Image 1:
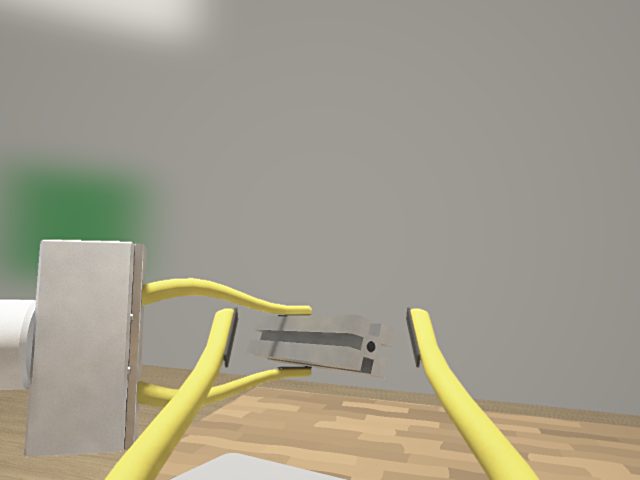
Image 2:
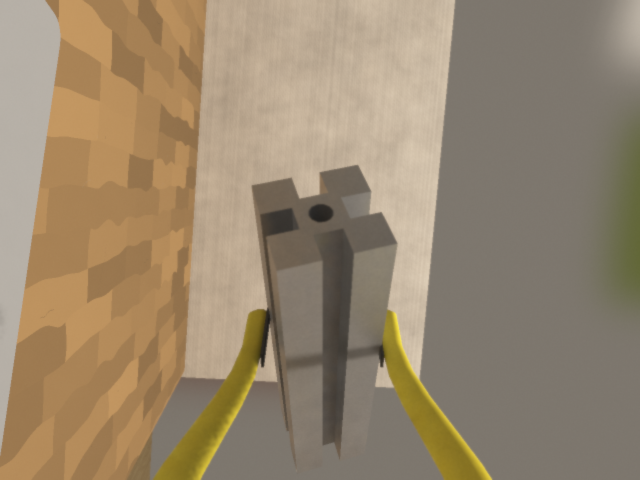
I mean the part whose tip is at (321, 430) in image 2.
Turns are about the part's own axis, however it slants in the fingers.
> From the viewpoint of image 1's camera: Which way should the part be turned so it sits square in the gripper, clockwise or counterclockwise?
counterclockwise
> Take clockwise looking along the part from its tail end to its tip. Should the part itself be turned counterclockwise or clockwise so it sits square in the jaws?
clockwise
